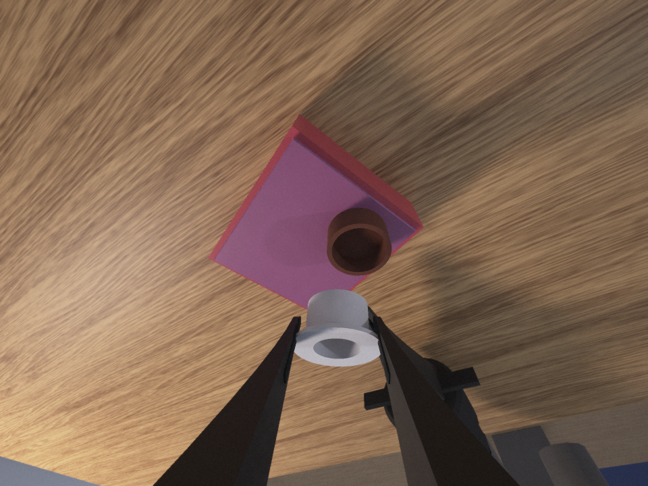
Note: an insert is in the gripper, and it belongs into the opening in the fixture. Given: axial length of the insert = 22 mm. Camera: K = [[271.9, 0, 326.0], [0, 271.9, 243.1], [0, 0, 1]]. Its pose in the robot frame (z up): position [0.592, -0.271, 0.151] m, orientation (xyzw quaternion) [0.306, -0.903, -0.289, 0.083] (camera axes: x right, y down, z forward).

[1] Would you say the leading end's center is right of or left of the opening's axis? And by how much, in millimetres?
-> left, 13.3 mm
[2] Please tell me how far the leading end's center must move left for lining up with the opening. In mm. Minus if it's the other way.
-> -13.3
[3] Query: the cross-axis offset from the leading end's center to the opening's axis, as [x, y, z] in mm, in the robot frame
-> [-0.8, -19.0, 0.0]
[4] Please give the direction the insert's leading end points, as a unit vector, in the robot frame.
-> [0.10, -0.15, -0.98]
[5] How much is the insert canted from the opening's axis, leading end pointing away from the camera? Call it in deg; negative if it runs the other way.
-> -10.4
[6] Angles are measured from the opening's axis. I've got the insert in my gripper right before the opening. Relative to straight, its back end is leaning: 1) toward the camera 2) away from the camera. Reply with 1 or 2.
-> 2
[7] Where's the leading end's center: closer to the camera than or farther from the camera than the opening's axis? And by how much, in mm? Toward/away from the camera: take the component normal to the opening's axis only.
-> farther, 13.6 mm
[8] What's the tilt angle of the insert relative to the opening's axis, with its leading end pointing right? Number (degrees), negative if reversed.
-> +1.8
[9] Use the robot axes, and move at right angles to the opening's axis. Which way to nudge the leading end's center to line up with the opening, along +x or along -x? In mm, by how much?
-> -x, 0.8 mm
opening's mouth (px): (359, 251)
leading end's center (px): (337, 306)
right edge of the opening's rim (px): (386, 249)
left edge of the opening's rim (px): (331, 252)
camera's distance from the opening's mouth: 15.6 cm
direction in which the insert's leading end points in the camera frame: [0.04, -0.71, 0.70]
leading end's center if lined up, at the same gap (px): (363, 286)
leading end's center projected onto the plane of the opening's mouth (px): (337, 270)
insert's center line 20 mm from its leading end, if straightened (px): (337, 339)
